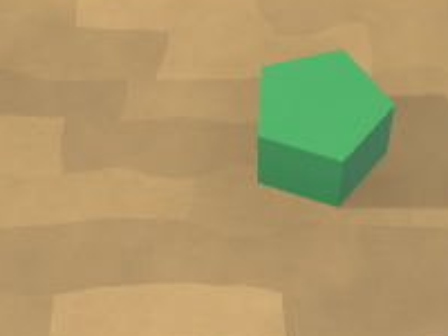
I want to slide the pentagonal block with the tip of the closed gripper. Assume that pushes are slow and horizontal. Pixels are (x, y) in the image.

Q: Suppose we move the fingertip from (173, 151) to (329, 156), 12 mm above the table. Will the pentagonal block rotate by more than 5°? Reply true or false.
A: true
